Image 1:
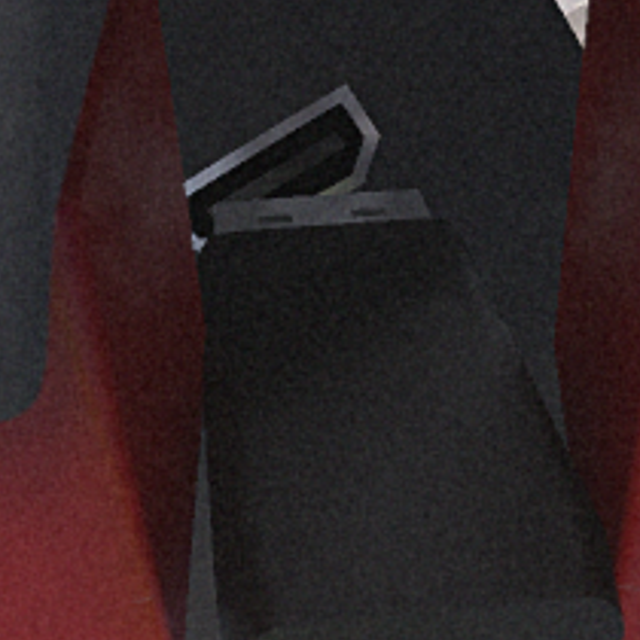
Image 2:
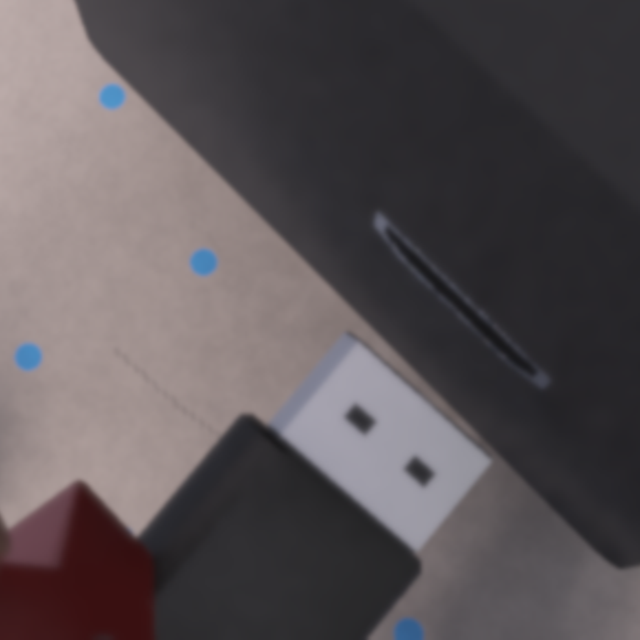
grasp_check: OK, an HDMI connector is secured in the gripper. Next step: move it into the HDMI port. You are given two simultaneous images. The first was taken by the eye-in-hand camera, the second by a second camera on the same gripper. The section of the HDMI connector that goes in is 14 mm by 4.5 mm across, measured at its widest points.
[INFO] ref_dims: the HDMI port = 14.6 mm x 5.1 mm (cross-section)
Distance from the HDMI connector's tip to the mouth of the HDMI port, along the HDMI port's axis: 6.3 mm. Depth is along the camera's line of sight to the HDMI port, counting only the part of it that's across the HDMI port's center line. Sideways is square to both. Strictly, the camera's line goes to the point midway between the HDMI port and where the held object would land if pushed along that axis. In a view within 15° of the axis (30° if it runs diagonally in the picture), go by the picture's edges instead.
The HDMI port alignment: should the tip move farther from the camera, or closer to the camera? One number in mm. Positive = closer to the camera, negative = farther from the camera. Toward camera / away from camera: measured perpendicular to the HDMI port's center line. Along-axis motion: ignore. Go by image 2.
2.6
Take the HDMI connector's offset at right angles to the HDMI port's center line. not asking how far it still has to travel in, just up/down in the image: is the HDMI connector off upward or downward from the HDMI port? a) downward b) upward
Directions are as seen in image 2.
a
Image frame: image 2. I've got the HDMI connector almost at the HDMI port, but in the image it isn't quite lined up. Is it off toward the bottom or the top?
bottom
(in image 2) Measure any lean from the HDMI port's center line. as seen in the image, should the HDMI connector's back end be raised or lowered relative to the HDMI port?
it should be raised.
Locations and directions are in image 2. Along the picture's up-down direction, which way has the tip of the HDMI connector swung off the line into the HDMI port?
Upward
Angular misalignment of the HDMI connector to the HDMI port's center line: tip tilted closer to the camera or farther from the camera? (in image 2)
closer
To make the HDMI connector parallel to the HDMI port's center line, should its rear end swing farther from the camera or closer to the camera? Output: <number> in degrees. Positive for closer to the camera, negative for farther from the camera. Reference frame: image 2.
5
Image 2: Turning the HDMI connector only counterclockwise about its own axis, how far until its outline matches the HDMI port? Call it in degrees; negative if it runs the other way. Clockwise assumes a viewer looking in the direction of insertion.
30
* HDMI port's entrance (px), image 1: (274, 181)
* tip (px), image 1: (317, 224)
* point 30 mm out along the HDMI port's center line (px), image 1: (242, 350)
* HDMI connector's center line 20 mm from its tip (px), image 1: (350, 349)
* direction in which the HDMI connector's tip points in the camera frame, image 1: [-0.14, -0.61, 0.78]
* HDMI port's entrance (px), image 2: (458, 302)
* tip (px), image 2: (415, 390)
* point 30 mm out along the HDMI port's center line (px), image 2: (156, 599)
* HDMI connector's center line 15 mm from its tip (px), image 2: (282, 550)
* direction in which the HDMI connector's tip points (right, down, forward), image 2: [0.65, -0.75, 0.08]
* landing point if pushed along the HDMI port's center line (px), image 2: (476, 330)
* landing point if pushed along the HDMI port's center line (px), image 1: (320, 196)
